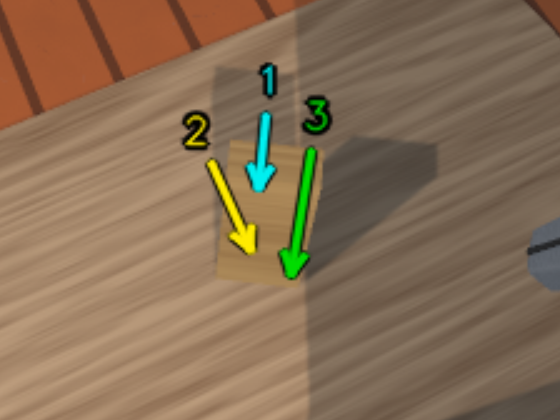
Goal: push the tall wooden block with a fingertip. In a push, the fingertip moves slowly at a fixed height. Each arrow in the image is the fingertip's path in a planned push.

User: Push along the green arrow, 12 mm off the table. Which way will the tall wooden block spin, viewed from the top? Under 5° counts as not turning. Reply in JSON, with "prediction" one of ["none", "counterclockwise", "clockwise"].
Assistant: {"prediction": "clockwise"}
